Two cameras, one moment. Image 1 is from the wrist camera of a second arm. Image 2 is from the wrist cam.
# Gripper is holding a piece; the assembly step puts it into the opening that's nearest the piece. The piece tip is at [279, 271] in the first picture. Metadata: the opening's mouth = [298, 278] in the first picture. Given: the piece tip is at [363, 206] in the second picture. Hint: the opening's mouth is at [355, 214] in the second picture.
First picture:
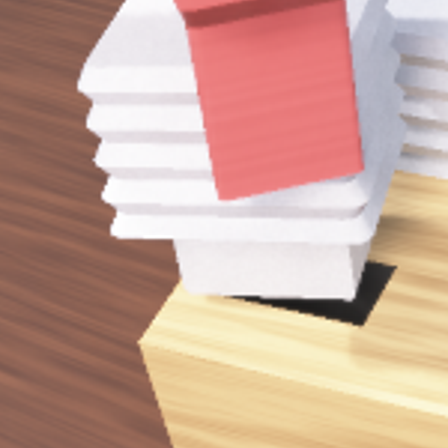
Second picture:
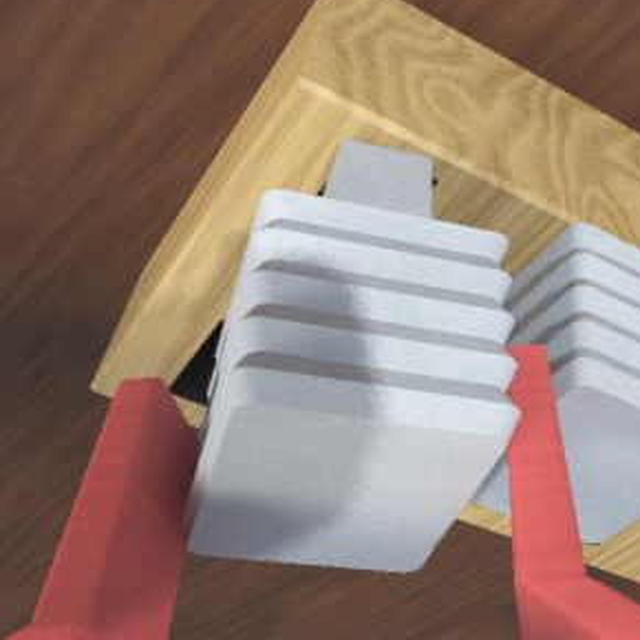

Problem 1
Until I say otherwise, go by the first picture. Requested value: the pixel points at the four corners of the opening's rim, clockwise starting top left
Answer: [240, 234], [397, 266], [362, 327], [201, 291]
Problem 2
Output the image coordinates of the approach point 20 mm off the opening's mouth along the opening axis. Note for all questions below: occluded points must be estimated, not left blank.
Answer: [279, 183]
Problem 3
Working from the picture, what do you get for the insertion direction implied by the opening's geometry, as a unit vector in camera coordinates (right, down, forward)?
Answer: [0.04, 0.69, 0.72]
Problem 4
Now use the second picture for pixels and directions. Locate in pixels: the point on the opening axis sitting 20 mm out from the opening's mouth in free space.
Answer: [330, 317]
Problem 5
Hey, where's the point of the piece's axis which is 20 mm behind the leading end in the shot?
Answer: [354, 312]
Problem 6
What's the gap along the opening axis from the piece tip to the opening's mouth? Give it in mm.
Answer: 0.8 mm
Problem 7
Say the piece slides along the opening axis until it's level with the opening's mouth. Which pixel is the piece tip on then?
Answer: [364, 202]
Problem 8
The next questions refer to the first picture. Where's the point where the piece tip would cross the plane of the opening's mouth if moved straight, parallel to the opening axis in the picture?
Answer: [280, 275]
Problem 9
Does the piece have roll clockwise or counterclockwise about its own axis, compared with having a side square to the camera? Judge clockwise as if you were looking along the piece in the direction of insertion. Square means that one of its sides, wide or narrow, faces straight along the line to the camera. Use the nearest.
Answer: clockwise
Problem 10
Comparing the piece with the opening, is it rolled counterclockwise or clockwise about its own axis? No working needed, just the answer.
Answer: counterclockwise
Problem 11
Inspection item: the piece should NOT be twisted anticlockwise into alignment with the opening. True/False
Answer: True
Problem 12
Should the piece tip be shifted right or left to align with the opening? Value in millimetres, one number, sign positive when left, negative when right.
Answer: -2.8
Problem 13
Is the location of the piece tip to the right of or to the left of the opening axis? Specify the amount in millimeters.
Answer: 2.8 mm left
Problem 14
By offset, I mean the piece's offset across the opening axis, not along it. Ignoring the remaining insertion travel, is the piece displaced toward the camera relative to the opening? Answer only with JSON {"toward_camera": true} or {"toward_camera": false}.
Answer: {"toward_camera": false}
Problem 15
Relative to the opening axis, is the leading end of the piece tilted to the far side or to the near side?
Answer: near side
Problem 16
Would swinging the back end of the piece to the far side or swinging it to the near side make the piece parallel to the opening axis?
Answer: near side
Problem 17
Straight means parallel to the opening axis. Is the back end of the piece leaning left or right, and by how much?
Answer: Right, 2°
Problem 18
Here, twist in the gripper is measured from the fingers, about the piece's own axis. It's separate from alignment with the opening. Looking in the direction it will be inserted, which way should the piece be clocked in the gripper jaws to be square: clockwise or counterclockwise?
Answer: Counterclockwise
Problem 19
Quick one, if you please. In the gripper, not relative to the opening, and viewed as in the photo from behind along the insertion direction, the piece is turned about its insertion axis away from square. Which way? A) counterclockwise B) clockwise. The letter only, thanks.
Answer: B
